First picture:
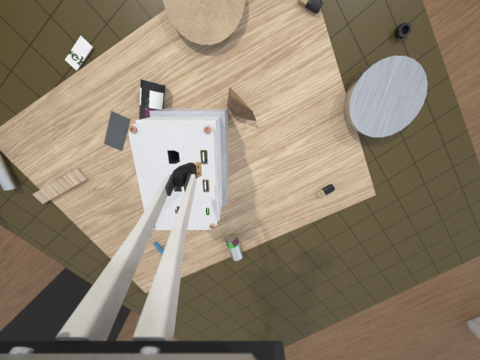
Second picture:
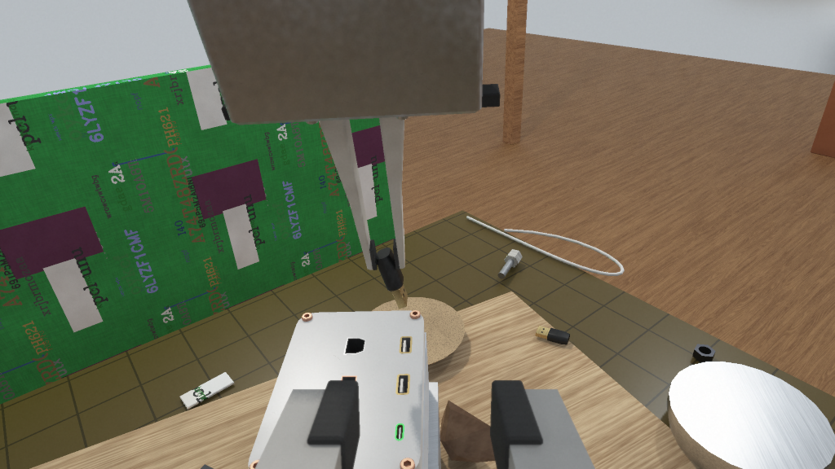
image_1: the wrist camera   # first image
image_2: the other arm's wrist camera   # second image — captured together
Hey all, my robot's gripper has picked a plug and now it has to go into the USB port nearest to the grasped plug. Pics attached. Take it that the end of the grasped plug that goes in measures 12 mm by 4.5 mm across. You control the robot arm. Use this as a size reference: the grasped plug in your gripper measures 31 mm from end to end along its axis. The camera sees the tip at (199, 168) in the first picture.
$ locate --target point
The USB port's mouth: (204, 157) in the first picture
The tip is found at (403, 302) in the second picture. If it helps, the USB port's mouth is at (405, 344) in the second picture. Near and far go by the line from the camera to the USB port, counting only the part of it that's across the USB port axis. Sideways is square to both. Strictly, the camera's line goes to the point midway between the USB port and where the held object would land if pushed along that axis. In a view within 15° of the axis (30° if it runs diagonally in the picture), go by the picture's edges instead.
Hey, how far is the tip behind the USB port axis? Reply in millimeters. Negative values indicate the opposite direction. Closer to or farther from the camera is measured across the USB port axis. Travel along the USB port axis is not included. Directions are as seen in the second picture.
-1

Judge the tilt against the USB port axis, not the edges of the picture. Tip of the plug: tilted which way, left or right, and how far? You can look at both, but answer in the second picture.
16° to the right

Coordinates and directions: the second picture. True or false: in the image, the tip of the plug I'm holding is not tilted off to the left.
True

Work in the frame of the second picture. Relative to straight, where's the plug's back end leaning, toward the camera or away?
It's leaning away from the camera.

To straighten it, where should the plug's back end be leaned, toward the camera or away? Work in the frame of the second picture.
It should be leaned toward the camera.

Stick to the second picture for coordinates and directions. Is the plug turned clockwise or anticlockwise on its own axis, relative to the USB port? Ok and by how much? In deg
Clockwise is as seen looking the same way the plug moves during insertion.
Anticlockwise, 1 degree
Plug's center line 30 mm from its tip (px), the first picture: (178, 177)
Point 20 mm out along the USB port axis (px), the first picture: (200, 163)
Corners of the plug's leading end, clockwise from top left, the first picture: (196, 161), (201, 161), (201, 175), (197, 175)
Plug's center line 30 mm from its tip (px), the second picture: (384, 255)
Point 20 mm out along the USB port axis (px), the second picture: (403, 317)
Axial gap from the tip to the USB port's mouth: 31 mm
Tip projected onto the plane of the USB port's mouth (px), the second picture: (406, 345)
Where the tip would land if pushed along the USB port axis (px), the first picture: (204, 158)

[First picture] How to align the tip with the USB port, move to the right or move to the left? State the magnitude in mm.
Left, 1 mm
